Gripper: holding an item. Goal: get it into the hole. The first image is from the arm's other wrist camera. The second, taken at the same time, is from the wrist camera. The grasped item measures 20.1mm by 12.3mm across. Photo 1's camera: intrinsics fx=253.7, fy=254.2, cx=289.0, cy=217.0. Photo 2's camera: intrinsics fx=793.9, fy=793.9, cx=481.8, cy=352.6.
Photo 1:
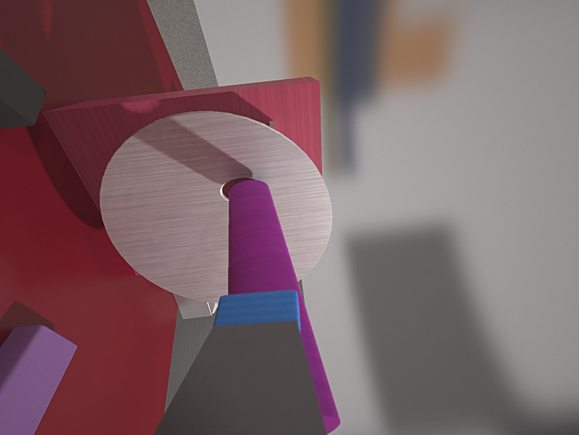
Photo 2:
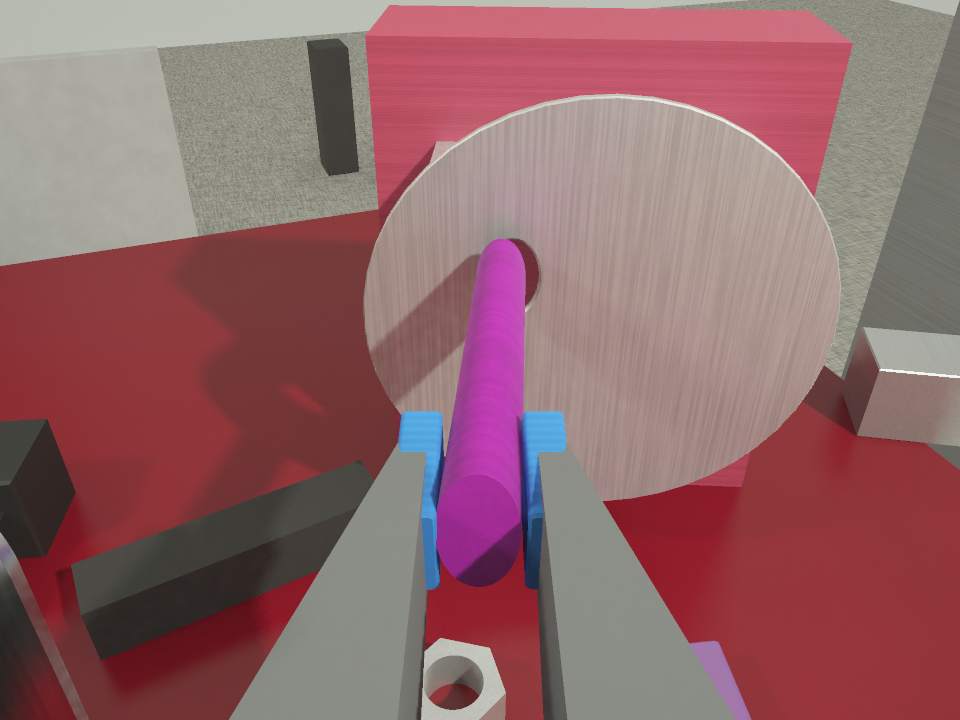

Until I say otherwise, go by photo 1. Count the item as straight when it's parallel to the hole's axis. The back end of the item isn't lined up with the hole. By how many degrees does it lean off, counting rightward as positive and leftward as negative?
+7°

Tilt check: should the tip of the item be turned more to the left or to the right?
right

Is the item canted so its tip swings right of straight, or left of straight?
Left

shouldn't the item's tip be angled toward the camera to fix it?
yes

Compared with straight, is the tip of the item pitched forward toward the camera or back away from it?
The tip is pitched back away from the camera.

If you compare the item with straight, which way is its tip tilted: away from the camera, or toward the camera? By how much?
Away from the camera, 2 degrees

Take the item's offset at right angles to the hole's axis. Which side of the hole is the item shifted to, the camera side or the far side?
The camera side, 3.8 mm.

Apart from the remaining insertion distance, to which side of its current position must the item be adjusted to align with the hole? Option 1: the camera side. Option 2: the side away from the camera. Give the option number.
2

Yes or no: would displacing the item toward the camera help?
No

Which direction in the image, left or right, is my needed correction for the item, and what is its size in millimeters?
Left, 3.4 mm
